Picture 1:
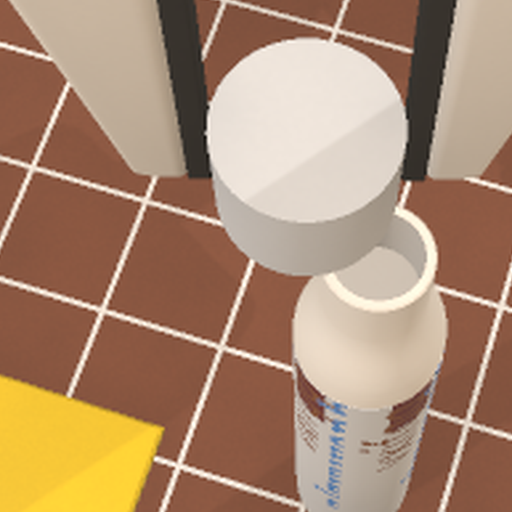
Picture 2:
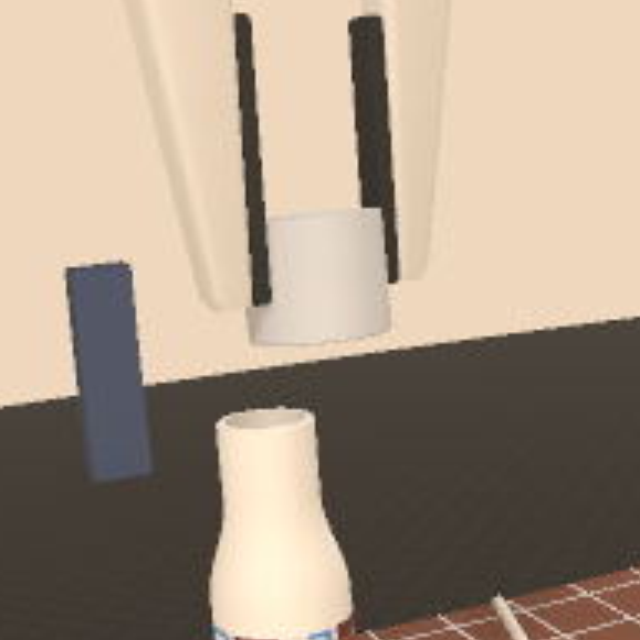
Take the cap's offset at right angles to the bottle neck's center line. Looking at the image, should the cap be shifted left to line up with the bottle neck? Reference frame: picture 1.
No

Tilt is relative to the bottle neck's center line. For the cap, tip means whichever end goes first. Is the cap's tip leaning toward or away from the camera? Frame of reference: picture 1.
It's leaning away from the camera.

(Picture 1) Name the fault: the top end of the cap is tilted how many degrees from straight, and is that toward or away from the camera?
3 degrees toward the camera

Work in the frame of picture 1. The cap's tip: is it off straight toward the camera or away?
Away, by 3°.

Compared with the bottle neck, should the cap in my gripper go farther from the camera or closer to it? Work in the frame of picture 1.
It should go closer to the camera.
